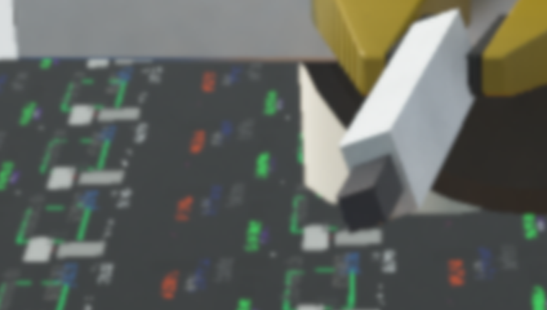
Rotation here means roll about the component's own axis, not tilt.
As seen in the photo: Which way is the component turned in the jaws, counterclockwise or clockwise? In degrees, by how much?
counterclockwise, 18 deg
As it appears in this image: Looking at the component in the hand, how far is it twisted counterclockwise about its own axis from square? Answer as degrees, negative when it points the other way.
18
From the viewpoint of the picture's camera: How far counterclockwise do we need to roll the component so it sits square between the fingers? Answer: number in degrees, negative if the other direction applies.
-18
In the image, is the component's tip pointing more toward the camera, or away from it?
toward
